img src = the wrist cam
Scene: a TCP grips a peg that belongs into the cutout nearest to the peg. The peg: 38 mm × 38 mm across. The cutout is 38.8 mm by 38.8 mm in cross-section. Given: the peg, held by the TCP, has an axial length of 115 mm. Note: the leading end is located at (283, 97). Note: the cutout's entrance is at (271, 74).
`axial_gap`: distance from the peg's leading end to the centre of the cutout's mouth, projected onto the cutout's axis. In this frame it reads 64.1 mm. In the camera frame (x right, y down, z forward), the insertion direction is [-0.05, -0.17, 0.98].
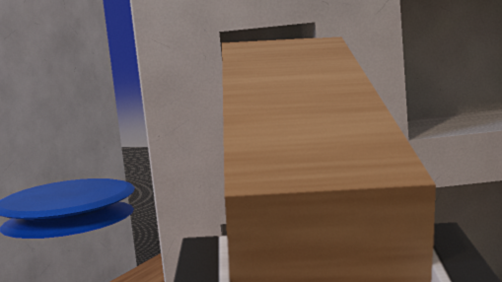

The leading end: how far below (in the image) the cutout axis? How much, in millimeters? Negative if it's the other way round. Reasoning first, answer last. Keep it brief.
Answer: Leading end at (283, 97), cutout at (271, 74)
Gap along the axis ≈ 64.1 mm
Pushed straight in, it lands at (269, 78)
Its miss has a component of 3.5 px toward the bottom of the picture
Scale that way ≈ 2.46 px/mm
Offset = 3.5 / 2.46 = 1.4 mm
Final answer: 1.4

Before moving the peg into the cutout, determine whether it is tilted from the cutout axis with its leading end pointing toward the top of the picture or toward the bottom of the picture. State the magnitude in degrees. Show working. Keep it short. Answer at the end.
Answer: Leading end at (283, 97)
50 mm back along its center line: (298, 154)
If it were straight, that would be at (301, 119)
The difference has a component of 35.3 px toward the bottom of the picture
At about 3.74 px/mm, that's 35.3 / 3.74 = 9.4 mm
Its rear end leans asin(9.4 / 50) = 11° that way, so its leading end points toward the top of the picture
Final answer: 11° up

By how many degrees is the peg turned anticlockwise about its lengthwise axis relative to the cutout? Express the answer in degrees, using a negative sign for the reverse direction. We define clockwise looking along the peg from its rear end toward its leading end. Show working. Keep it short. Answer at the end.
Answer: Across its leading end, its midline runs from (225, 100) to (341, 93)
Matched to the cutout, that would run from (225, 102) to (341, 91)
So it's rolled about 3° clockwise
Final answer: -3

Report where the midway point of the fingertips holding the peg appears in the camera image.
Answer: (320, 252)

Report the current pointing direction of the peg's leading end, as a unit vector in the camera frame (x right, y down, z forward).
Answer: [-0.03, -0.35, 0.94]
